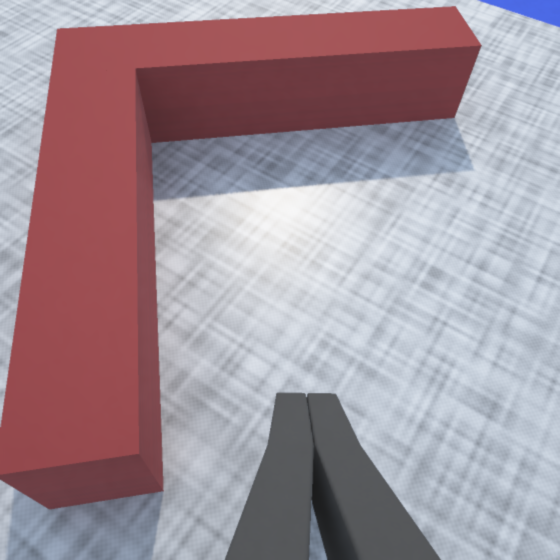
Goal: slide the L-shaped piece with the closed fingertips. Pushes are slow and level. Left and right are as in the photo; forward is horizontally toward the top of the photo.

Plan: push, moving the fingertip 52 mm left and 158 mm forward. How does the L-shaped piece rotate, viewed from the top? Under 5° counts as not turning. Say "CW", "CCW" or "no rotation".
no rotation
